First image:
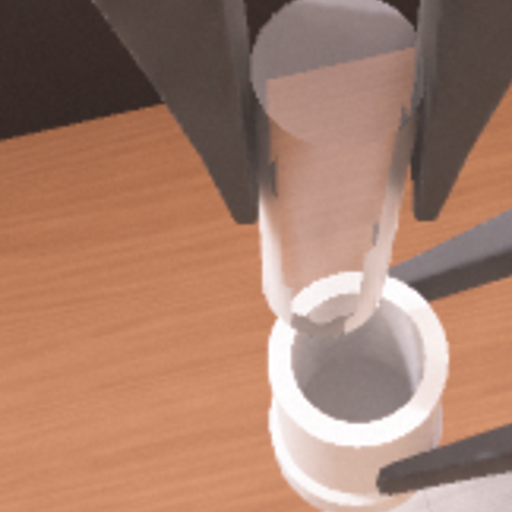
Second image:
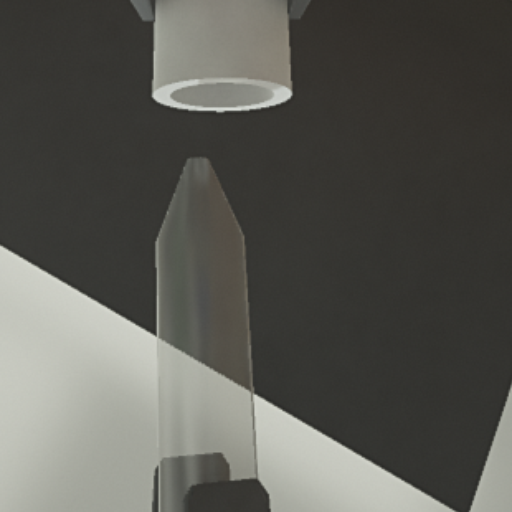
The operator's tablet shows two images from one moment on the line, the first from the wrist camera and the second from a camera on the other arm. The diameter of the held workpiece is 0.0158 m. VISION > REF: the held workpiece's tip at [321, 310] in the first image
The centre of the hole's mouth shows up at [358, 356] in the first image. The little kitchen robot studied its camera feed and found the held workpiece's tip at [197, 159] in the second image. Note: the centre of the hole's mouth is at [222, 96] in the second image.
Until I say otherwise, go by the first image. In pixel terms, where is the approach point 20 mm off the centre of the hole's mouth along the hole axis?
[359, 312]
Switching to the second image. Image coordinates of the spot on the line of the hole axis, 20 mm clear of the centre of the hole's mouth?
[223, 206]
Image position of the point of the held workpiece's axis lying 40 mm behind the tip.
[205, 405]
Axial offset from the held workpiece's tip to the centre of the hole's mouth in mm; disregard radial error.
11.1 mm
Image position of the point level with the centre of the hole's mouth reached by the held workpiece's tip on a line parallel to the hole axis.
[197, 101]
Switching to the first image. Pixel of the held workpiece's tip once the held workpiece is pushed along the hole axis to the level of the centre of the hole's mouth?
[322, 335]
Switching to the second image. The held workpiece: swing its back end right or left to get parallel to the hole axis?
left
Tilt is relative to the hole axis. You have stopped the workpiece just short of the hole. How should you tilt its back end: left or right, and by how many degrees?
Left, 2.2°
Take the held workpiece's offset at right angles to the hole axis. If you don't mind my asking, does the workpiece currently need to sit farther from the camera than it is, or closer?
closer
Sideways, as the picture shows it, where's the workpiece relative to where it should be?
Too far left
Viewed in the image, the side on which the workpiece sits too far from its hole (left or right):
Left
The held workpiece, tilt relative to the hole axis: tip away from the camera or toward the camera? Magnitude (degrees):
away, 1.7°
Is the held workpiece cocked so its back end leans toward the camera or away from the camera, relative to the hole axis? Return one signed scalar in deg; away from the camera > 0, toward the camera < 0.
-1.7
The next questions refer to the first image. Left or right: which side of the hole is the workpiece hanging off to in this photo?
left
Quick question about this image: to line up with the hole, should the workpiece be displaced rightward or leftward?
It should be displaced rightward.
